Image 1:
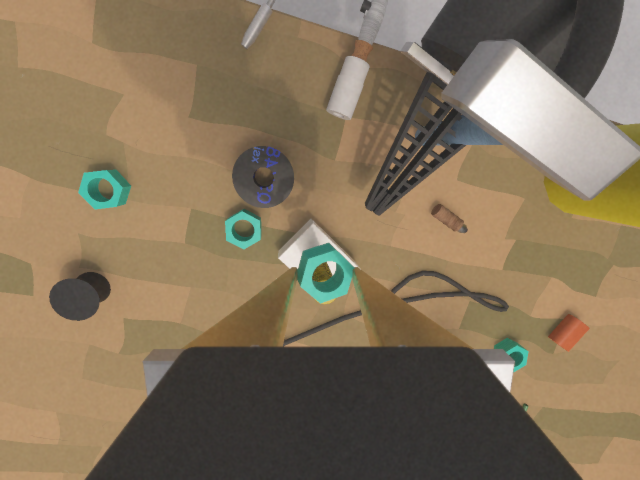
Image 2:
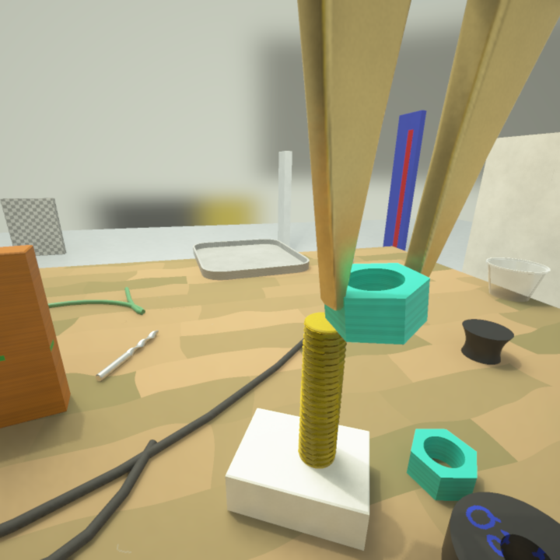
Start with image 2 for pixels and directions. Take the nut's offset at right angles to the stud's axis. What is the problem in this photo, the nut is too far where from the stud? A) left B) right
B
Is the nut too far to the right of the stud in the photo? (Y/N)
Y
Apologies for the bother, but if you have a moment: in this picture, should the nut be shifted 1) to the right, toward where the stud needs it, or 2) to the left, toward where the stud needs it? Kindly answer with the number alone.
2
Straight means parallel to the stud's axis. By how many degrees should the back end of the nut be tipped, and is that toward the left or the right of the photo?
7°, toward the right.
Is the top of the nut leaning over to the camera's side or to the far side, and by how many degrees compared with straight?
To the camera's side, 4 degrees.
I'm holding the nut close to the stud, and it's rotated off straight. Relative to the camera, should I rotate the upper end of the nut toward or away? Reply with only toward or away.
away
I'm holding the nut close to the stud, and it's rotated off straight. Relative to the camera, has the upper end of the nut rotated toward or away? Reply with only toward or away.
toward
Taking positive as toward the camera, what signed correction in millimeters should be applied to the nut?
-10.7 mm
